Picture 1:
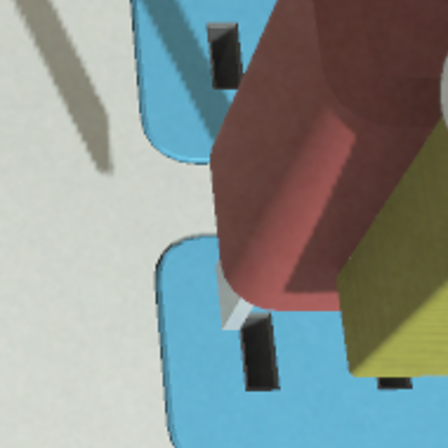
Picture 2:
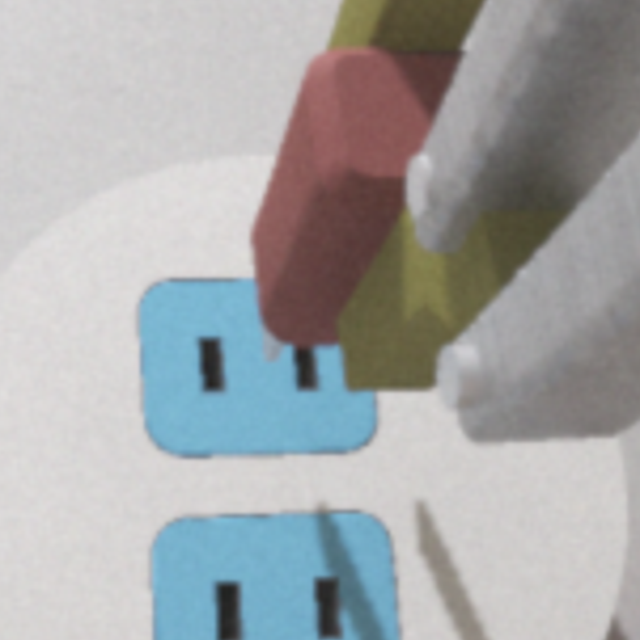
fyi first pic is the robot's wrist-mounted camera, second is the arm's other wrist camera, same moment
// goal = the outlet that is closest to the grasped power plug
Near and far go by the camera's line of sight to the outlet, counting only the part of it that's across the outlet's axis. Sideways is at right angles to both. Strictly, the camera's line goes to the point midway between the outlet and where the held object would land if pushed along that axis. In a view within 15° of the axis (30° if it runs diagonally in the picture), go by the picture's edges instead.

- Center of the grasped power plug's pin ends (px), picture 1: (295, 298)
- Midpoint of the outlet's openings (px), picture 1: (324, 350)
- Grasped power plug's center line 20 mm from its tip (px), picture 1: (358, 204)
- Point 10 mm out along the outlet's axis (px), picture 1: (351, 312)
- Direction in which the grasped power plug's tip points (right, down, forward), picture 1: [-0.01, 0.40, 0.92]
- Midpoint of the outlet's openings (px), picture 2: (259, 364)
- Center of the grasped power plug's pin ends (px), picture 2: (317, 338)
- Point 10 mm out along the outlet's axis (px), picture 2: (274, 335)
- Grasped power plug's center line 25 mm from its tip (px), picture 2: (366, 248)
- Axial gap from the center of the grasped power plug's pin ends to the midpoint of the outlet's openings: 11.1 mm
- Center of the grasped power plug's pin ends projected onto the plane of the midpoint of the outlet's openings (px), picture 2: (298, 369)
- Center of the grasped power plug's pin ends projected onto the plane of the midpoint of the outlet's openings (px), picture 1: (269, 342)
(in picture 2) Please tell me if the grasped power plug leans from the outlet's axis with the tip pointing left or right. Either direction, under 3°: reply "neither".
neither
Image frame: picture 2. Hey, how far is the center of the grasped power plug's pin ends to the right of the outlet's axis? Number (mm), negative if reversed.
4.9
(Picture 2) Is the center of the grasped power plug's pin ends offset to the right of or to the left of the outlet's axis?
Right
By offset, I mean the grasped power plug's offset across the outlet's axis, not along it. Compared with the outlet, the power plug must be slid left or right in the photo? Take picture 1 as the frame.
Right
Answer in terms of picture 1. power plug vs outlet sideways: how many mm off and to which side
5.2 mm, left
